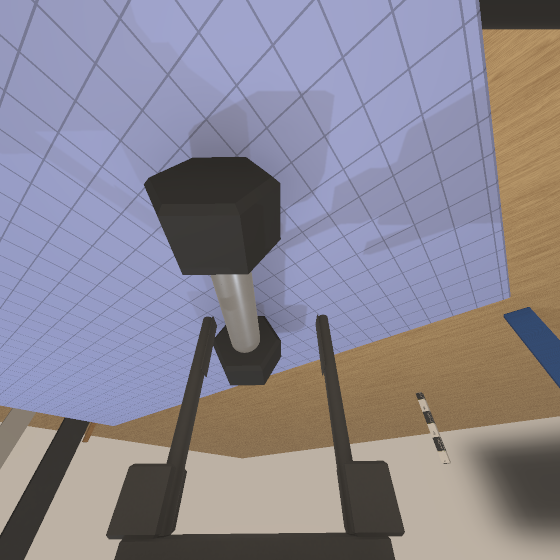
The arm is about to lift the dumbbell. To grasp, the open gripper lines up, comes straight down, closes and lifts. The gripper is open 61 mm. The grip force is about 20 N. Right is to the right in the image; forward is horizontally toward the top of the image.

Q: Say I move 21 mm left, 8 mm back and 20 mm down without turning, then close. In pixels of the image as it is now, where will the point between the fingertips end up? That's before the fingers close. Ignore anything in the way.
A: (236, 301)

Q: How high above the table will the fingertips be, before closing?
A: 25 mm

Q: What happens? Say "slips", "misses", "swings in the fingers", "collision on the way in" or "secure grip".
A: secure grip
